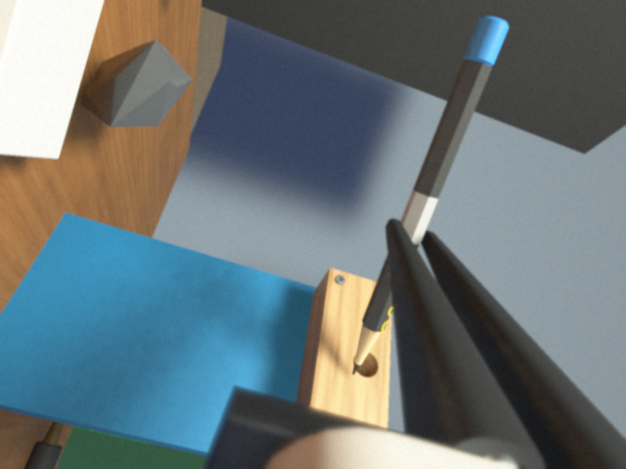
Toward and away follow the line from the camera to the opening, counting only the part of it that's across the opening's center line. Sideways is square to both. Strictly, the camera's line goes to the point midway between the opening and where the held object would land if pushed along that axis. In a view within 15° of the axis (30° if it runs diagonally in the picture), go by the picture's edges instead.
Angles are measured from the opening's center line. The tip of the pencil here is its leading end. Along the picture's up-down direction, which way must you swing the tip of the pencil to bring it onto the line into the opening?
Upward

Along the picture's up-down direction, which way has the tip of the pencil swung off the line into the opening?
Downward

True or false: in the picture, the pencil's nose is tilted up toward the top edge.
False

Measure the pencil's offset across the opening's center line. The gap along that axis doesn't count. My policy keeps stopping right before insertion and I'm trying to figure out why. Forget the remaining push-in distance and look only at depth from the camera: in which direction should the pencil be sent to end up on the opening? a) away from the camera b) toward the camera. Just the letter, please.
a

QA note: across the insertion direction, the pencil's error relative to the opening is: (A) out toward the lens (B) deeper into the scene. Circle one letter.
A

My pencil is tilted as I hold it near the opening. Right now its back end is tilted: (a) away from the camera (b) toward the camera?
a
